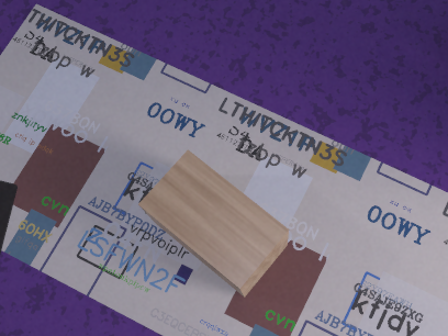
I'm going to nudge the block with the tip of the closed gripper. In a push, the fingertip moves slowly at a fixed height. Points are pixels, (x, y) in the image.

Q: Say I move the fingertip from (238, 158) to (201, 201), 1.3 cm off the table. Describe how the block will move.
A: It slides, and turns counterclockwise by about 35° (seen from above).
